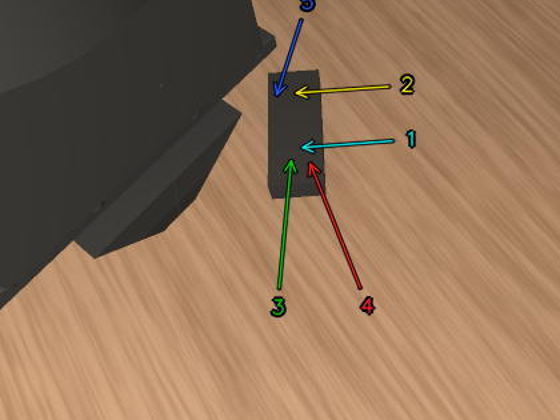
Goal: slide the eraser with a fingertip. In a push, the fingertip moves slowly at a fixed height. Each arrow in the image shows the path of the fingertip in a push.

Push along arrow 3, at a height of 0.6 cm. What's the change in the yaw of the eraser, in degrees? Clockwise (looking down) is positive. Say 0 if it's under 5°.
0
